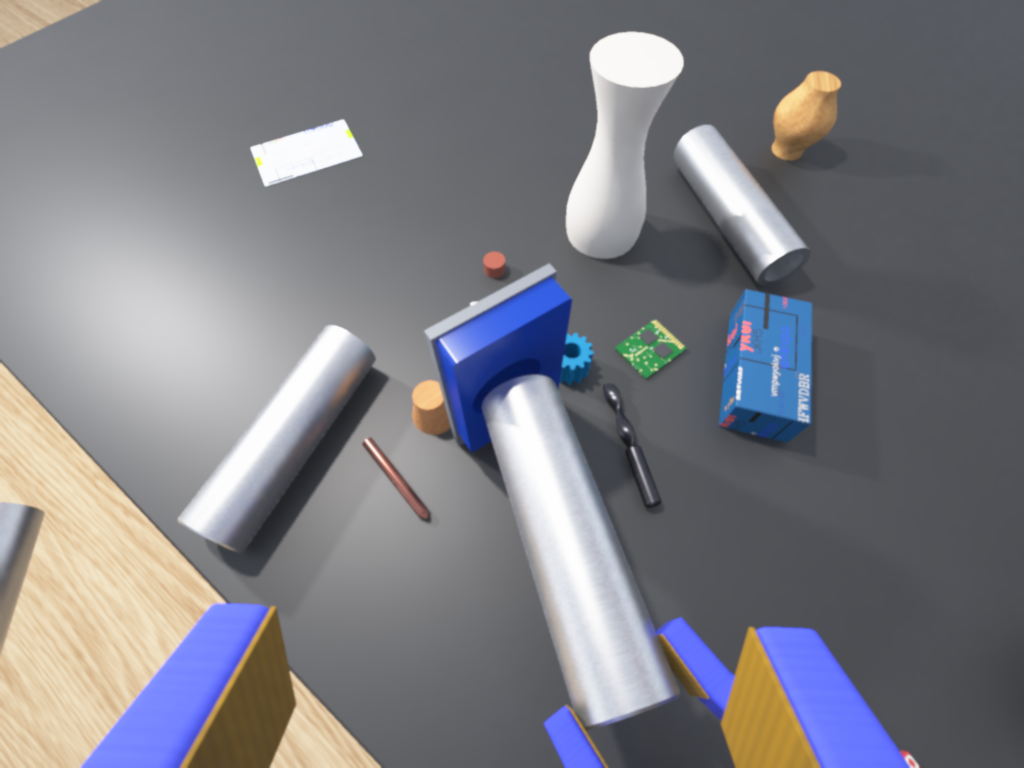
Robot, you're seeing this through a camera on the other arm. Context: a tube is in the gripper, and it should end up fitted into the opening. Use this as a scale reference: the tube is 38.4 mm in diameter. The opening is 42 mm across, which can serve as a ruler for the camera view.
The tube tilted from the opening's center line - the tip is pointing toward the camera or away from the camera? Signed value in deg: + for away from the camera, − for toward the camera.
+10

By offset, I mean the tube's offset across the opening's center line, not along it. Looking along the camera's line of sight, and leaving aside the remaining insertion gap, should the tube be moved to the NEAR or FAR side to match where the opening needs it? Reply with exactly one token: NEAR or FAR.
FAR

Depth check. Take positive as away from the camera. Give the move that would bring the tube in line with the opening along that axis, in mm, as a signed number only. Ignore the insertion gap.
+4.2

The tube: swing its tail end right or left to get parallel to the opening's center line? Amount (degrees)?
right, 15 degrees

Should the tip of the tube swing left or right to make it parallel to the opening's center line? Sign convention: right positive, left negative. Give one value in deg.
-15
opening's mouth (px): (507, 387)
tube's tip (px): (519, 398)
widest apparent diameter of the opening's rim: 82 px
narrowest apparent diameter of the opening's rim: 32 px
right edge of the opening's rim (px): (539, 362)
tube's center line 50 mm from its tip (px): (551, 490)
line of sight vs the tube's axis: 60 degrees
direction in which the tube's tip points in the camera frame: [-0.28, -0.80, 0.52]
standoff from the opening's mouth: 10.7 mm
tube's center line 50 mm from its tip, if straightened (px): (580, 479)
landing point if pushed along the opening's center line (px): (507, 382)
